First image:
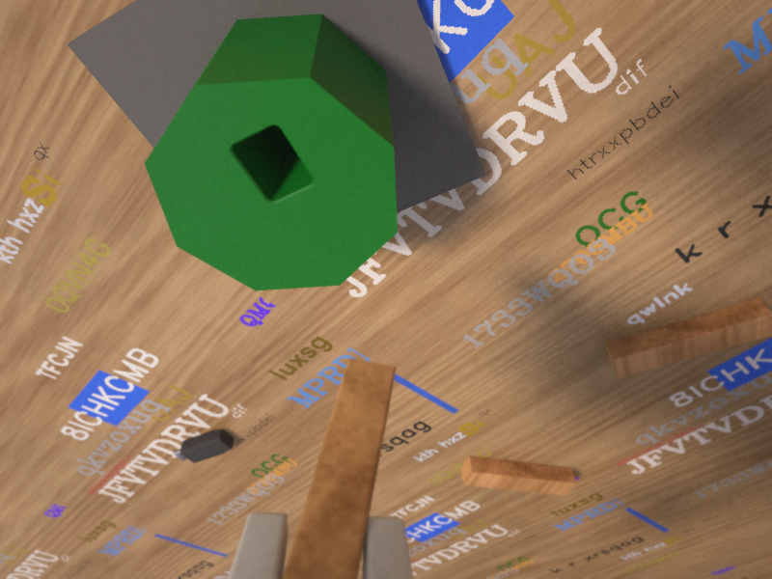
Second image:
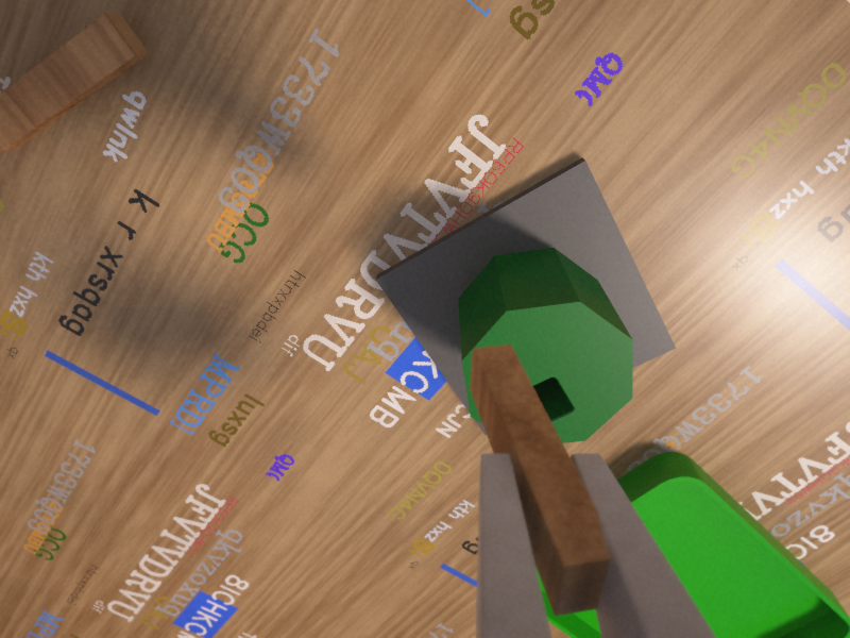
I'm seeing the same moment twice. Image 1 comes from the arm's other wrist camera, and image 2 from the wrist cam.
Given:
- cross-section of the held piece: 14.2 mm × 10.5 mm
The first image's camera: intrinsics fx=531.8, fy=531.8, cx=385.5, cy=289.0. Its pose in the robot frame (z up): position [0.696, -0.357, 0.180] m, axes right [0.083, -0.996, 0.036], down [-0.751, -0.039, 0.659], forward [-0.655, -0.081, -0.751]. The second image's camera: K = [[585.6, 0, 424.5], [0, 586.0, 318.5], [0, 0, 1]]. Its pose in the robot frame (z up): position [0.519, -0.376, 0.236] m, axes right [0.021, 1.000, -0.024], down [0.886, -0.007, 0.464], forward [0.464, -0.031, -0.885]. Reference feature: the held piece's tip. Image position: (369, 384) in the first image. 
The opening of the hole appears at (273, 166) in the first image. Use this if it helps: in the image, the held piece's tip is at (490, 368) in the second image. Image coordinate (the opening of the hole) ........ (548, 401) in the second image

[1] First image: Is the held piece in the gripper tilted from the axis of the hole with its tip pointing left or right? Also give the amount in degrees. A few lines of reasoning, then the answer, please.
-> Tip at (369, 384)
30 mm back along its center line: (340, 507)
If it were straight, that would be at (371, 516)
The difference has a component of 32.6 px left
At about 5.57 px/mm, that's 32.6 / 5.57 = 5.9 mm
Its back end leans asin(5.9 / 30) = 11° that way, so its tip points right
Answer: 11° right
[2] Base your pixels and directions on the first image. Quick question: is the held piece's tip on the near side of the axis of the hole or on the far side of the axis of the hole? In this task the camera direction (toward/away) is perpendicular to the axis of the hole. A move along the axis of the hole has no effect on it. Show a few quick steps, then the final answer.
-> The first image: tip at (369, 384), hole at (273, 166)
The second image: tip at (490, 368), hole at (548, 401)
Let g be the gap along the axis, d the offset away from the first image's camera, and s the offset to the right in the first image
s ≈ 25.4 mm
In the first image it looks 40.0 mm out along the axis: 0.49 g + 0.85 d - 0.18 s = 40.0
In the second image it looks -11.8 mm out along the axis: 0.6 g - 0.75 d - 0.28 s = -11.8
Solving: g = 33.6 mm, d = 33.1 mm
Answer: Far side
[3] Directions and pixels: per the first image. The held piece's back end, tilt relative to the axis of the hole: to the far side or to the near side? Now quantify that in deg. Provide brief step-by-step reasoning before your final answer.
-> If it were straight, the held piece would be seen about 51° from end-on
It's seen about 47° from end-on
Its back end leans 51 - 47 = 4° to the near side, so its tip points to the far side
Answer: 4° to the near side
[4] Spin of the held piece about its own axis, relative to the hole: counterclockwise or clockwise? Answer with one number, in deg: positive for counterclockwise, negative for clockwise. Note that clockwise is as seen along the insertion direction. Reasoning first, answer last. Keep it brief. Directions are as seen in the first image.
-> Across its tip, its midline runs from (346, 380) to (392, 389)
Matched to the hole, that would run from (348, 389) to (390, 380)
So it's rolled about 32° clockwise
Answer: -32
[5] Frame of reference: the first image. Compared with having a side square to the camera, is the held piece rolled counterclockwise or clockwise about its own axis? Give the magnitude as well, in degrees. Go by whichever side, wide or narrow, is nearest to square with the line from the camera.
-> 4° counterclockwise
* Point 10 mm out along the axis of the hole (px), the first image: (267, 189)
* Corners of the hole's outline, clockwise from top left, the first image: (229, 147), (276, 123), (315, 183), (270, 204)
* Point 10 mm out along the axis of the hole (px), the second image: (553, 419)
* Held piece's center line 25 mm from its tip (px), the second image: (519, 433)
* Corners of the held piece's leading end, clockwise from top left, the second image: (472, 348), (512, 344), (507, 387), (469, 391)
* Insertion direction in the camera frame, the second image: [0.02, -0.46, 0.89]
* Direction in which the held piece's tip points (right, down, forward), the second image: [-0.17, -0.52, 0.84]
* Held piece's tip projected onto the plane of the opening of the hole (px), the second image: (482, 311)
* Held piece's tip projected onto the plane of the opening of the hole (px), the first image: (367, 286)
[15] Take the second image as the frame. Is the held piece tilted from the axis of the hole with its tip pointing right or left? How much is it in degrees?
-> 10° left
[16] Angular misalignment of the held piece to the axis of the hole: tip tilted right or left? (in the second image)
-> Left
